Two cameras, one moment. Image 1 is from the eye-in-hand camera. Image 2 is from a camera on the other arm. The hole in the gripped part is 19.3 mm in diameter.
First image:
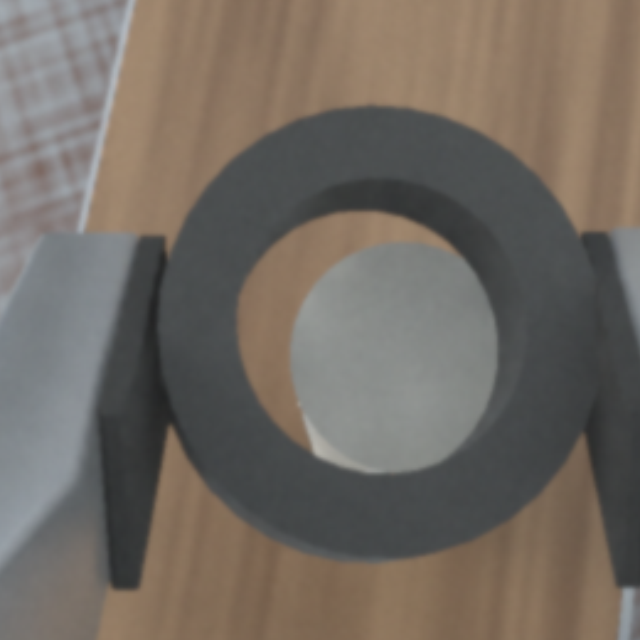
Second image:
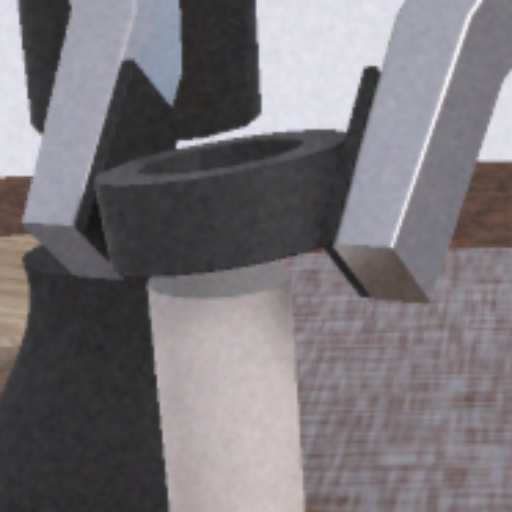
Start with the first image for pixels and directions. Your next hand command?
Swing the gripped part's upper end 7° left, pivoting on its leading end. Shift the gripped part 2.8 mm right. Then guide it straight on.
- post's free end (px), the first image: [404, 354]
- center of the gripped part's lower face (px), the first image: [365, 344]
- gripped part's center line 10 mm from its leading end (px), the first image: [383, 321]
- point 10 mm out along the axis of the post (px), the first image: [406, 331]
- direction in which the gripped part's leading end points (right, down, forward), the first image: [-0.10, 0.36, 0.93]
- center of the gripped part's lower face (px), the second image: [236, 245]
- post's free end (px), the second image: [218, 278]
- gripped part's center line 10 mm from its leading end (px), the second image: [221, 157]
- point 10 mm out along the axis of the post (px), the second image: [211, 192]
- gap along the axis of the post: 4.1 mm
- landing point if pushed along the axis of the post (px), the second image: [239, 280]
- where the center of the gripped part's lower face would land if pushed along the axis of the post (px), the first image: [365, 353]
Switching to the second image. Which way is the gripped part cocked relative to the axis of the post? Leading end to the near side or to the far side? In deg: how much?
near side, 4°
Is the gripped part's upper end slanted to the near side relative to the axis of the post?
no
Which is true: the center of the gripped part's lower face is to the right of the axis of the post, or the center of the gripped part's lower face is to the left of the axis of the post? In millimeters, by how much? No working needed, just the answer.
right, 2.4 mm
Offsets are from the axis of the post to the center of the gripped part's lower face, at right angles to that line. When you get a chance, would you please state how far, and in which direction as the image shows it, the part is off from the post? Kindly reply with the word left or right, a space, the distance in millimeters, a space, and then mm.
right 2.4 mm
